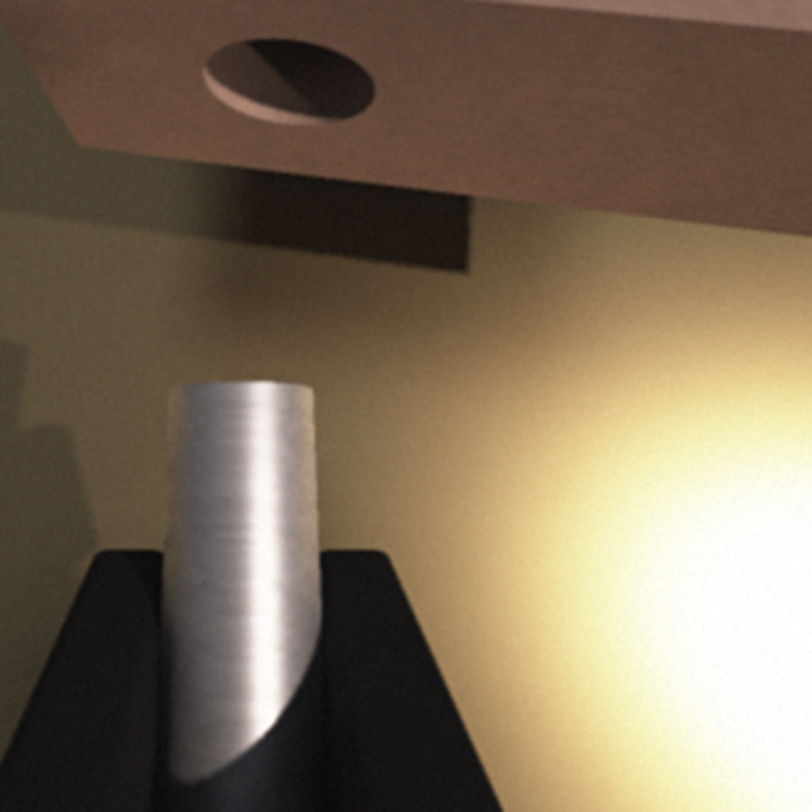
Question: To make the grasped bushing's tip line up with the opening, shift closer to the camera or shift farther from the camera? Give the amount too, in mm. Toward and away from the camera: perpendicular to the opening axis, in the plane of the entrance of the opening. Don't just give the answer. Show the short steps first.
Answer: Tip at (241, 390), opening at (288, 86)
Gap along the axis ≈ 17.4 mm
Pushed straight in, it lands at (281, 123)
Its miss has a component of 37.5 px farther from the camera
Scale that way ≈ 7.21 px/mm
Offset = 37.5 / 7.21 = 5.2 mm
Answer: 5.2 mm closer
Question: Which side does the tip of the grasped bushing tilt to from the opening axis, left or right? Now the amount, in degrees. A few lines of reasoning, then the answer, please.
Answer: Tip at (241, 390)
10 mm back along its center line: (241, 587)
If it were straight, that would be at (212, 584)
The difference has a component of 29.2 px right
At about 18.94 px/mm, that's 29.2 / 18.94 = 1.5 mm
Its rear end leans asin(1.5 / 10) = 9° that way, so its tip points left
Answer: 9° left
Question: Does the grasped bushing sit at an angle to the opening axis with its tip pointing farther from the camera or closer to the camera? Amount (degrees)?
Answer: 1° farther
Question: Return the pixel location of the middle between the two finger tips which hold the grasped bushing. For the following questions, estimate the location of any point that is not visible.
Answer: (241, 651)
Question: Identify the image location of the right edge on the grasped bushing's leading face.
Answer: (312, 390)
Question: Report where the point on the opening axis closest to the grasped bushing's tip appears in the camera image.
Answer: (244, 381)
